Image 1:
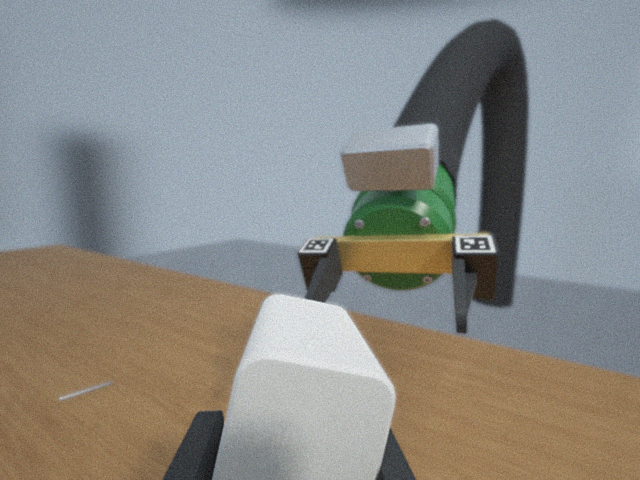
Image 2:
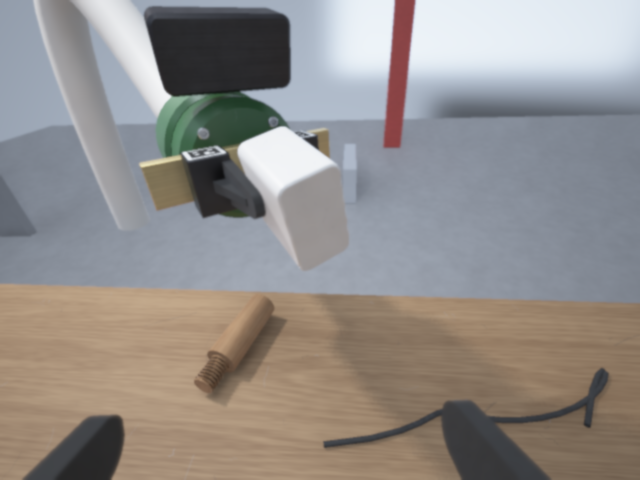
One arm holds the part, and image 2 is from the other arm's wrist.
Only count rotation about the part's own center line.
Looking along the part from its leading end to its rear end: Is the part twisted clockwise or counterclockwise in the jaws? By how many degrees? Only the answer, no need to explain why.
counterclockwise, 12°

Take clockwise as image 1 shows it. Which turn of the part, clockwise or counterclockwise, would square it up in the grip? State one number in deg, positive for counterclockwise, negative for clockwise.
+12

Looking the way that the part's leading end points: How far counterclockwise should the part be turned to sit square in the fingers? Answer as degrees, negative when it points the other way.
+12

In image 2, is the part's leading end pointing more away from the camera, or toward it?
toward
